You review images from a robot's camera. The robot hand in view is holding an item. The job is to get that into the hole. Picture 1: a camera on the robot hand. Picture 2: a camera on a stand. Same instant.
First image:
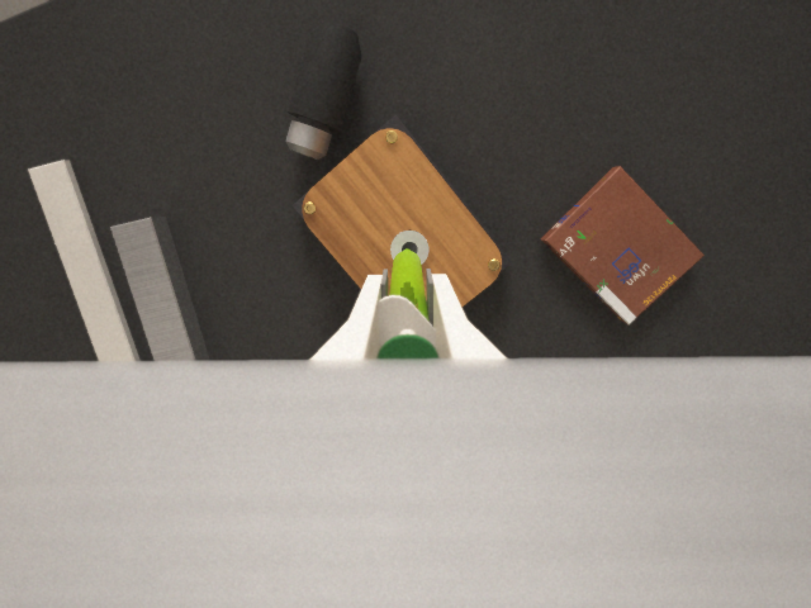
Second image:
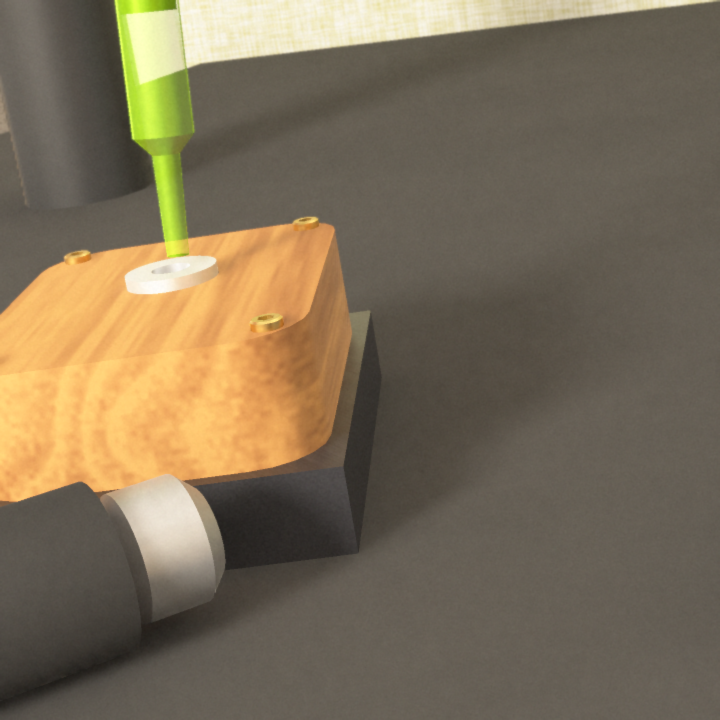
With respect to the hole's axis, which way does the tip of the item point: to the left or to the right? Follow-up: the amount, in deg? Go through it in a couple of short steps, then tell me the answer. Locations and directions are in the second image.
Tip at (178, 255)
30 mm back along its center line: (155, 69)
If it were straight, that would be at (141, 71)
The difference has a component of 14.2 px to the right
At about 6.36 px/mm, that's 14.2 / 6.36 = 2.2 mm
Its back end leans asin(2.2 / 30) = 4° that way, so its tip points to the left
Answer: 4° left
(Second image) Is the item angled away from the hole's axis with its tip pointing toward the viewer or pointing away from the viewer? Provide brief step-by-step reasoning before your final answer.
If it were straight, the item would be seen about 78° from end-on
It's seen about 82° from end-on
Its back end leans 82 - 78 = 4° away from the viewer, so its tip points toward the viewer
Answer: Toward
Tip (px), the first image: (406, 253)
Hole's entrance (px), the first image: (409, 249)
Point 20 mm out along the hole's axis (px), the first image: (409, 254)
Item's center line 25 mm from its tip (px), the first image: (407, 267)
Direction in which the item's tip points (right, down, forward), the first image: [0.02, -0.29, 0.96]
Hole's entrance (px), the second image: (170, 268)
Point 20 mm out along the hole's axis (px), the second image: (146, 147)
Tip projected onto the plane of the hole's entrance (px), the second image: (180, 266)
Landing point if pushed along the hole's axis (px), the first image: (406, 252)
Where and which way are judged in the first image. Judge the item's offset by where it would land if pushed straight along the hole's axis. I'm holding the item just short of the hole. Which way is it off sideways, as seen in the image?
Left.
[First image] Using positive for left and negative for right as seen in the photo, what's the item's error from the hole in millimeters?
+1.1 mm
